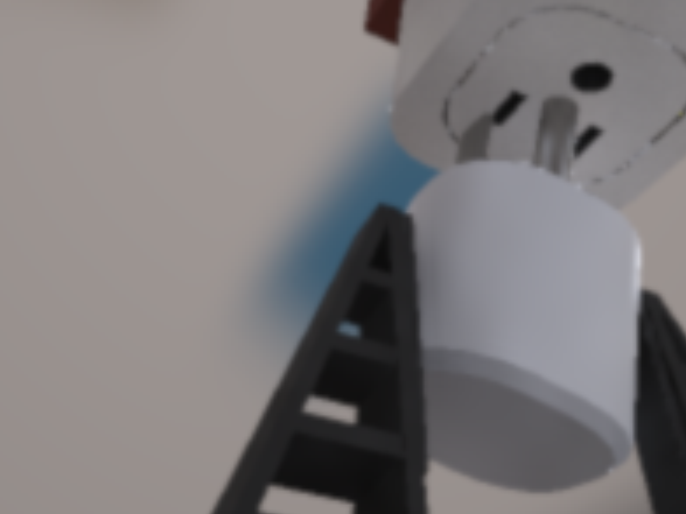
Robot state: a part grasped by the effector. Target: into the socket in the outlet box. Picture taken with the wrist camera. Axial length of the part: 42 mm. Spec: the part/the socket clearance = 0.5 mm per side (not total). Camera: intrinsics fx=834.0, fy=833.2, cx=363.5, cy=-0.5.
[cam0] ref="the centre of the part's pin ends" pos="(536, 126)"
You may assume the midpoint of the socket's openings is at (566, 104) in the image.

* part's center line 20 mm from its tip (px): (515, 250)
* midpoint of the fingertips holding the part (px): (512, 265)
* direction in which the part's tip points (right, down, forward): [0.27, -0.64, 0.72]
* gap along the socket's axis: 3.0 mm
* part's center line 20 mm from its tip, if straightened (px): (544, 249)
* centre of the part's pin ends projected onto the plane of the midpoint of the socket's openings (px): (535, 111)
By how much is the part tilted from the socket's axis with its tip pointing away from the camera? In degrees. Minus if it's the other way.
-1
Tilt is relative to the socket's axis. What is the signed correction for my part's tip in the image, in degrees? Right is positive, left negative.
-10°
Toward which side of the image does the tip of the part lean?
Right
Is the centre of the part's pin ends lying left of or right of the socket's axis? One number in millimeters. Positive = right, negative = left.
-4.3
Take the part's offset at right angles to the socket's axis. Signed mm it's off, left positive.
4.3 mm
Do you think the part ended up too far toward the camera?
No
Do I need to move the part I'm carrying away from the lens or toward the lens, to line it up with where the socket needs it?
I need to move it toward the lens.
